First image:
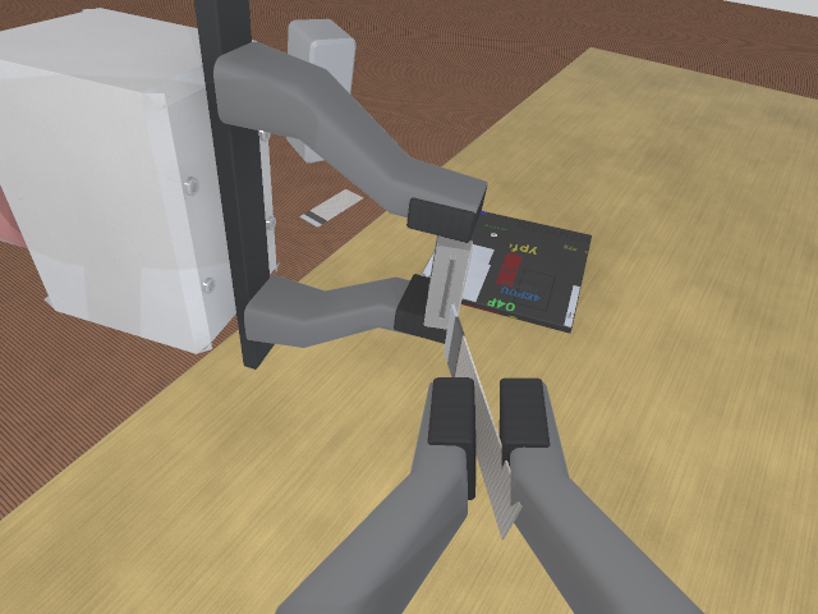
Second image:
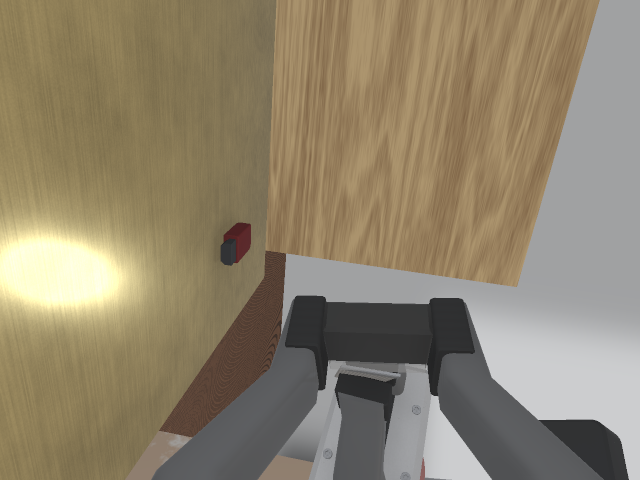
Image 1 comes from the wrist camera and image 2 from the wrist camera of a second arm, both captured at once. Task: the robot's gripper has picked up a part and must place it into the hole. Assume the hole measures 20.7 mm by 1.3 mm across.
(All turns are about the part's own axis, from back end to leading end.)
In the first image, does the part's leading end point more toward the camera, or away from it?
Away
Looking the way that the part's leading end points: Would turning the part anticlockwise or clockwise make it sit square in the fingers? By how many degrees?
Anticlockwise, 10°
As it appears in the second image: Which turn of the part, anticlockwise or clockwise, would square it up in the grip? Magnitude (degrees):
Clockwise, 10°
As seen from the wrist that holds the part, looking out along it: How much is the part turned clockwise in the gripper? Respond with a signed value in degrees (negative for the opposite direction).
10
